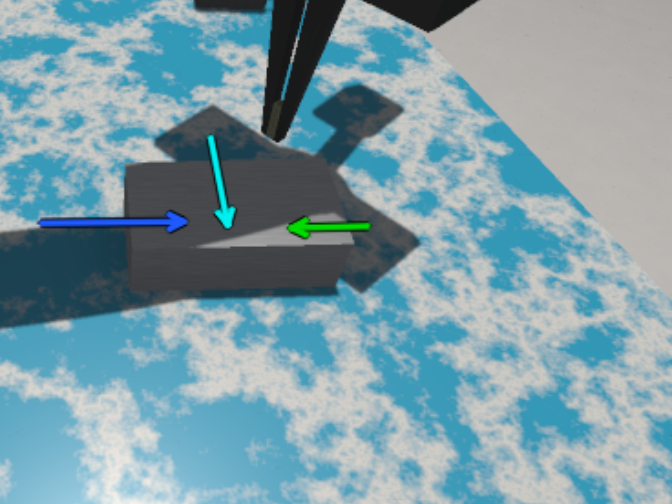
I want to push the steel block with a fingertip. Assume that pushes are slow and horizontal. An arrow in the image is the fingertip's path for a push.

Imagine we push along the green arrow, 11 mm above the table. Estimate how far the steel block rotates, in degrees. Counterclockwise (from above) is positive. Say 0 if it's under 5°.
0

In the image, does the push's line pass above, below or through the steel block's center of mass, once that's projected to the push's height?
Through it

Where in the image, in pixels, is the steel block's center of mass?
[229, 223]

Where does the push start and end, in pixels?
From [367, 226] to [291, 228]
